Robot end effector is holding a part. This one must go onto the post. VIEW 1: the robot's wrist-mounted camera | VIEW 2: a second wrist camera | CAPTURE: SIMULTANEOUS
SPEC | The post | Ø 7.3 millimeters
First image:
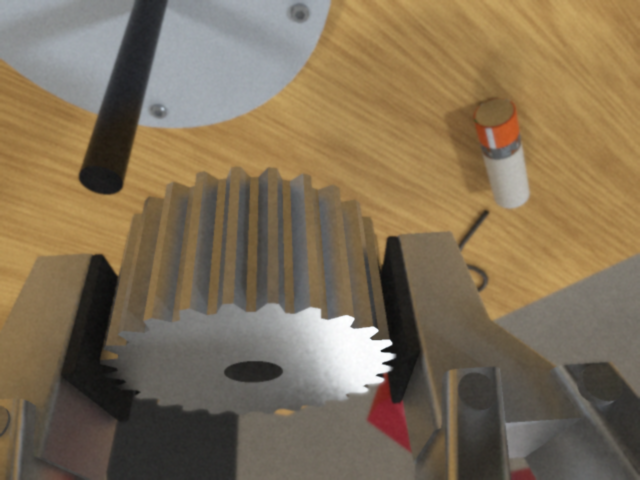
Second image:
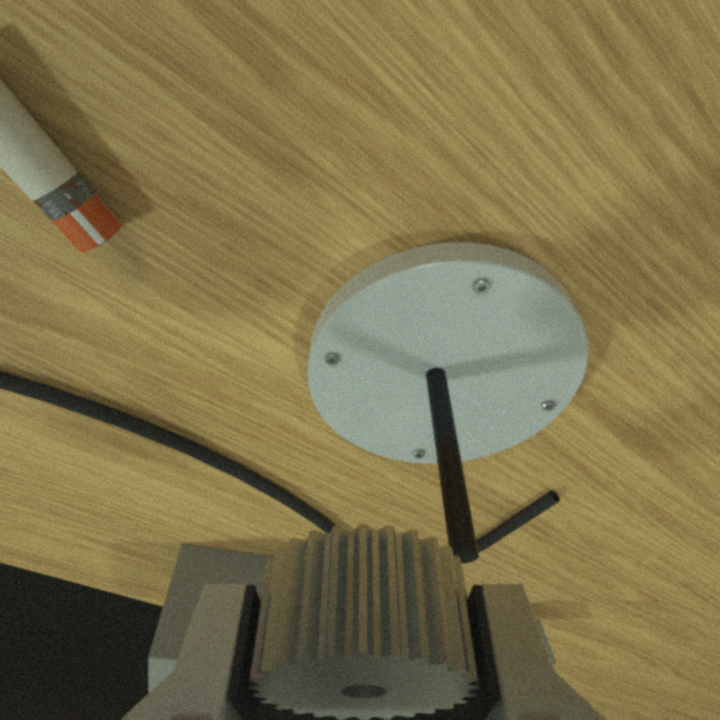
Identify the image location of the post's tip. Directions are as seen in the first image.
[101, 181]
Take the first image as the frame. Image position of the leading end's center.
[256, 252]
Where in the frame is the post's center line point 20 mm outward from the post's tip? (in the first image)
[73, 278]
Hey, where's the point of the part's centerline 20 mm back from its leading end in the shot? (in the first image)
[254, 356]
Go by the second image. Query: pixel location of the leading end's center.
[363, 574]
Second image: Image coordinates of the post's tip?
[464, 556]
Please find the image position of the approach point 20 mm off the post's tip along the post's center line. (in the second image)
[478, 643]
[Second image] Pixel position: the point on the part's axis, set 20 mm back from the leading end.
[363, 676]
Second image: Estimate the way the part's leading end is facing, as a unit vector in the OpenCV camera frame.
[0.00, -0.67, 0.74]
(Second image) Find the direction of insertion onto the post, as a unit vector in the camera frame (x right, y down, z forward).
[0.00, -0.67, 0.74]
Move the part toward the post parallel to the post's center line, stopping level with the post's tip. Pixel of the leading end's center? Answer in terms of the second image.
[363, 535]
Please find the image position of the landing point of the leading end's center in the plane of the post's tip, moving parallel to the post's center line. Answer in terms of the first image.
[257, 212]
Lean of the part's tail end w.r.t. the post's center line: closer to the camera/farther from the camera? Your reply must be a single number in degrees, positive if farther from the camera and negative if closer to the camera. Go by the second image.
0.0
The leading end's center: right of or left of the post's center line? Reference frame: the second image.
left
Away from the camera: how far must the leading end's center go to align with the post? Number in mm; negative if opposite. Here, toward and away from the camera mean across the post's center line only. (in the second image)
14.0
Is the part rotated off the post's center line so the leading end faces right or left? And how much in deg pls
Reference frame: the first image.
0.0°
